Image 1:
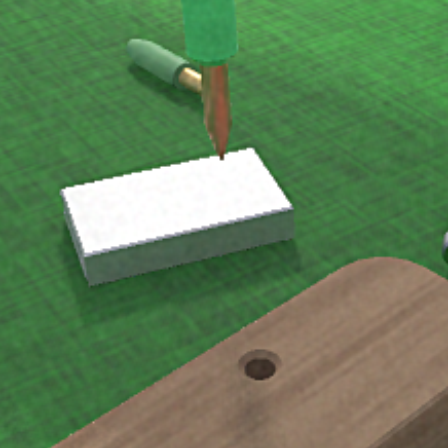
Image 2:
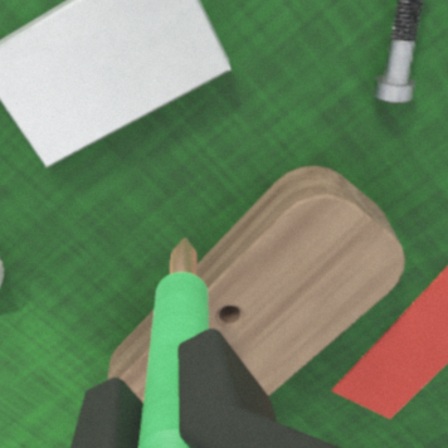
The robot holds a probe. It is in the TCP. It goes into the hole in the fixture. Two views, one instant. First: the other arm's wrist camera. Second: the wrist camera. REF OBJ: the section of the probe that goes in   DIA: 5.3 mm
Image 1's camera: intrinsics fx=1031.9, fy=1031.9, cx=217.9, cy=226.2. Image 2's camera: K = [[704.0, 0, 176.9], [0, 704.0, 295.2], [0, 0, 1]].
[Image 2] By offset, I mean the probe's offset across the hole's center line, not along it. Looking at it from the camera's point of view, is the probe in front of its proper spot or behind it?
front
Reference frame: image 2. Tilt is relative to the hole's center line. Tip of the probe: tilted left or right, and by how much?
Right by 2°
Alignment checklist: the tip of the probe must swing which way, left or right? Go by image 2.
left
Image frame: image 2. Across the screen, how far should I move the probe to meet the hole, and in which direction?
9.3 mm to the right
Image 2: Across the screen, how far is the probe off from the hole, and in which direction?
9.3 mm to the left
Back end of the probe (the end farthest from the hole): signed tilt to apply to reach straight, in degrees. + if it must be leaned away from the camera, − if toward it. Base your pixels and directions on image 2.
3°
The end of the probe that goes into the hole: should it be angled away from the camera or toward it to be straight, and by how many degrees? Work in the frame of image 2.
Toward the camera, 3°
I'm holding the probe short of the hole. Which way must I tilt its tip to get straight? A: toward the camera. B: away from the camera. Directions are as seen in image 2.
A
